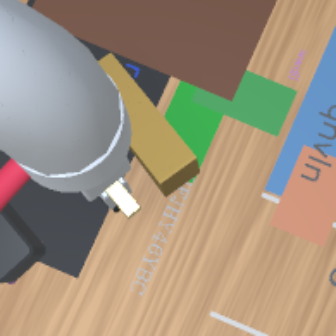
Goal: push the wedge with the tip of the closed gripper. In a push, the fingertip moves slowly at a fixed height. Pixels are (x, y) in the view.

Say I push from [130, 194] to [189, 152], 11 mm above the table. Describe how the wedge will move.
It slides, and turns counterclockwise by about 35° (seen from above).
